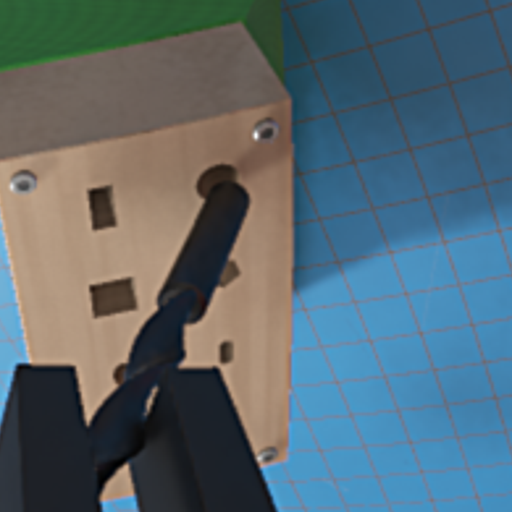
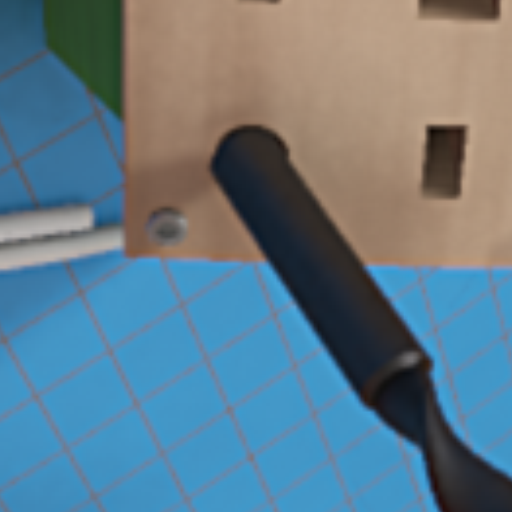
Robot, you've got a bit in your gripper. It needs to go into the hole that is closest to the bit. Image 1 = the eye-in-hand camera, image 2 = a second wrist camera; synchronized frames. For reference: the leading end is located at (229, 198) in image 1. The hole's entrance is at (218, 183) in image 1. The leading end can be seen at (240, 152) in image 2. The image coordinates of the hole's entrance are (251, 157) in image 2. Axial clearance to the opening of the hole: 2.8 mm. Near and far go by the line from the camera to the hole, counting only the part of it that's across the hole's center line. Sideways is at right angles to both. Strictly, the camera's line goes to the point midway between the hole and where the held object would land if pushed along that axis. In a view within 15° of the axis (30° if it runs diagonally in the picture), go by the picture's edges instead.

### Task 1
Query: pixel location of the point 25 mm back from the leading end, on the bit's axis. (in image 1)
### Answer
(200, 263)
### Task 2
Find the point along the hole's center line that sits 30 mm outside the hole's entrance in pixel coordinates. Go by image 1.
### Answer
(262, 280)
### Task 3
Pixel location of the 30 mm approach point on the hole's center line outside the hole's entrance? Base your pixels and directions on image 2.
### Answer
(247, 303)
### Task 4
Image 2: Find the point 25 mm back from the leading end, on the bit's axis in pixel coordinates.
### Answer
(337, 295)
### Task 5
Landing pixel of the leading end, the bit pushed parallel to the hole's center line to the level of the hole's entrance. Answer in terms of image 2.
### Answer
(240, 141)
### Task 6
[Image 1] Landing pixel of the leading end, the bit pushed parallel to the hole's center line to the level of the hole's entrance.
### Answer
(225, 190)
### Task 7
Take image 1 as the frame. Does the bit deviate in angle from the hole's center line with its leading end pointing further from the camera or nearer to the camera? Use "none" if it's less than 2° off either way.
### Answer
further
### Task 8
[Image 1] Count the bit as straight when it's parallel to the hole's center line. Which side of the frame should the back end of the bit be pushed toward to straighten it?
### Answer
Right
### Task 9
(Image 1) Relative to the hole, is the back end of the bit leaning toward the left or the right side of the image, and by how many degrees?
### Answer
Toward the left side, 22 degrees
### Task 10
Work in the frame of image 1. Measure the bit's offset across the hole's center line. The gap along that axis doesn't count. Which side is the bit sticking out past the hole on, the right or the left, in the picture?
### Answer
right
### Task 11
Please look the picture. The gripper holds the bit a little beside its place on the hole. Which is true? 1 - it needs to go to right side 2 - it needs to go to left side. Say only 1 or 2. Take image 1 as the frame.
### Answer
2
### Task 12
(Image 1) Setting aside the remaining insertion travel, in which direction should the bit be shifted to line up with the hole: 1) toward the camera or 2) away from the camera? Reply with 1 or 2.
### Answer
1
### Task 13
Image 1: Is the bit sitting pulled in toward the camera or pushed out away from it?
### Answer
Pushed out away from the camera, 2 mm.
